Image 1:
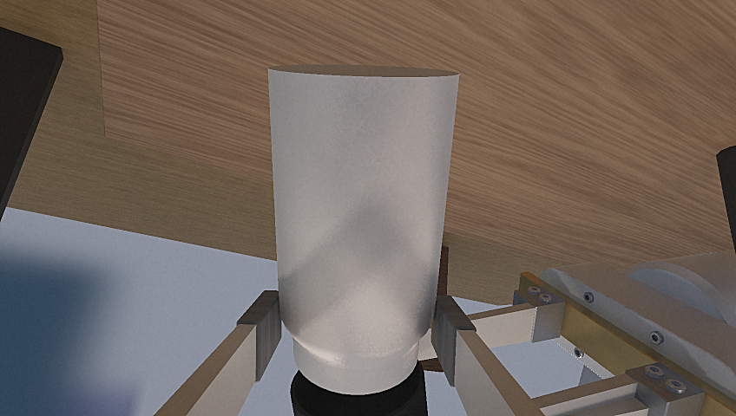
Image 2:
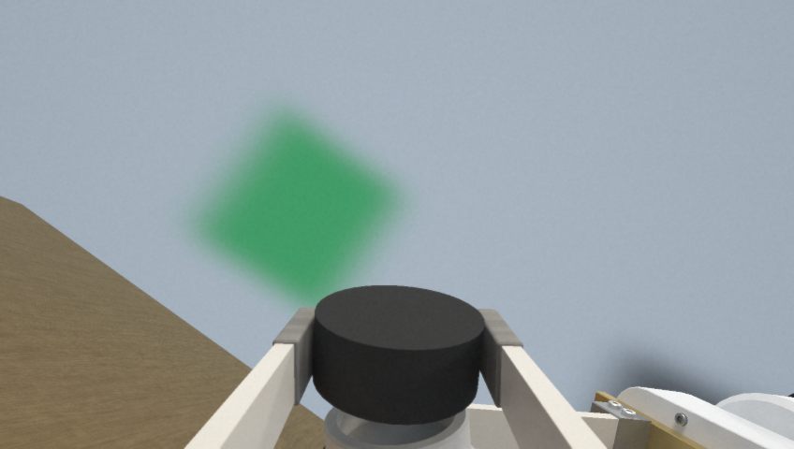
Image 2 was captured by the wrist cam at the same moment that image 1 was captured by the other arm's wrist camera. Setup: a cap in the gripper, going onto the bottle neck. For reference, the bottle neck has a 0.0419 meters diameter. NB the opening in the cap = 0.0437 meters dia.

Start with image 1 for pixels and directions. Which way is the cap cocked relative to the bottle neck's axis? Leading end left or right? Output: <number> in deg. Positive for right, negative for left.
-8
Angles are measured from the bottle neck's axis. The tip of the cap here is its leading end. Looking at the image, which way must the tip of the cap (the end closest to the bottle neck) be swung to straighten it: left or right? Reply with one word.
right
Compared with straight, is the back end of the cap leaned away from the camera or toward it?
Toward the camera
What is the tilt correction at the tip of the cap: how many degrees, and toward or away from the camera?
6° toward the camera
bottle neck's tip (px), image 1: (355, 350)
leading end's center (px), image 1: (357, 377)
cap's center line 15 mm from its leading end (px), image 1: (362, 413)
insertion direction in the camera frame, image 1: [0.03, -0.93, -0.36]
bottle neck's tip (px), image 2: (395, 412)
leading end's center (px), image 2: (395, 376)
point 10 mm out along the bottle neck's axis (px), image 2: (393, 379)
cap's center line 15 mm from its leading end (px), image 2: (398, 327)
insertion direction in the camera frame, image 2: [0.07, 0.99, 0.09]
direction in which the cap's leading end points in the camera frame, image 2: [-0.07, 0.98, 0.20]
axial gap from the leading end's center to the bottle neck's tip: 1.12 cm
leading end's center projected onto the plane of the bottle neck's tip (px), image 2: (397, 413)
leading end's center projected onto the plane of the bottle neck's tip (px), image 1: (357, 351)
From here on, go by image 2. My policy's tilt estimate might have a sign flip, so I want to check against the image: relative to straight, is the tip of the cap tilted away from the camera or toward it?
The tip is tilted away from the camera.
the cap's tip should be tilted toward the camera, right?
yes
